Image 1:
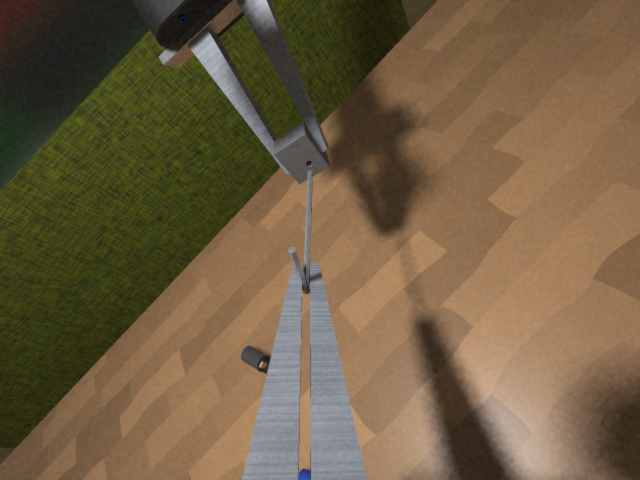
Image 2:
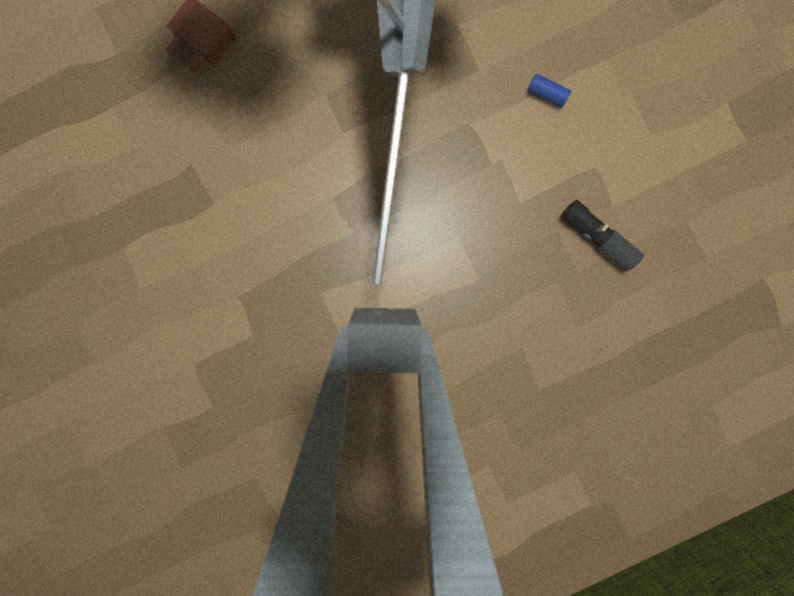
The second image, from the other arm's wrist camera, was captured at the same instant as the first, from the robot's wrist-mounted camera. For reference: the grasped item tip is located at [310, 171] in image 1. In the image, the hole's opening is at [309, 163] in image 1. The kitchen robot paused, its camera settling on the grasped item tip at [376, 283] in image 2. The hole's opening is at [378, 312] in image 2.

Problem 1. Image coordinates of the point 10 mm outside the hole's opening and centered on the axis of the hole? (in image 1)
[310, 172]

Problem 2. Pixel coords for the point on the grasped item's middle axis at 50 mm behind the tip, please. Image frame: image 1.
[308, 234]

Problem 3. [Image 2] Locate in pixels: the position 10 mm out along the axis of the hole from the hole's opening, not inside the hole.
[378, 285]

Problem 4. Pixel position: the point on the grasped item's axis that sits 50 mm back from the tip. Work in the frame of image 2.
[395, 137]

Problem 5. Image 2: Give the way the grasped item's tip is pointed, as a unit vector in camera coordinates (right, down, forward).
[-0.14, 0.98, 0.14]

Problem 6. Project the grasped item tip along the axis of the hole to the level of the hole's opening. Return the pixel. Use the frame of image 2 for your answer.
[376, 313]

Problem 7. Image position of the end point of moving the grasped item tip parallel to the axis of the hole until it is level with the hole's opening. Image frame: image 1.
[309, 162]

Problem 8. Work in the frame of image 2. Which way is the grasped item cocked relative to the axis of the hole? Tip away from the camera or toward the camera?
Toward

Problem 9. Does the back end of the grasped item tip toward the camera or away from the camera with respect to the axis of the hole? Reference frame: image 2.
Away

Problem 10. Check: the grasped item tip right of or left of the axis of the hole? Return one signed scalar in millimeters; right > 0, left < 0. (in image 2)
-0.7

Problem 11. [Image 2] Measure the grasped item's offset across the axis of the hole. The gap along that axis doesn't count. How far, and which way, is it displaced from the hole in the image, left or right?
0.7 mm left

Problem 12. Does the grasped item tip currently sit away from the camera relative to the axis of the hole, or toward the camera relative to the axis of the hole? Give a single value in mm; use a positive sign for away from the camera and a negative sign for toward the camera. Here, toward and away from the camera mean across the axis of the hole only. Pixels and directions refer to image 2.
-1.0

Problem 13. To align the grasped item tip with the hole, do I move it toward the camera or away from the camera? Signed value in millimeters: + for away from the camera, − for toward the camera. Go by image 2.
+1.0

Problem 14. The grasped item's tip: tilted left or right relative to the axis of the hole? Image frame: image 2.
Left

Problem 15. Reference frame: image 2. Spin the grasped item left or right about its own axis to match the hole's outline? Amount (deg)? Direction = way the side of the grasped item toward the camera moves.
Unclear from this view: somewhere between 6.0 degrees right and 55.0 degrees right. A closer look or another angle would help.
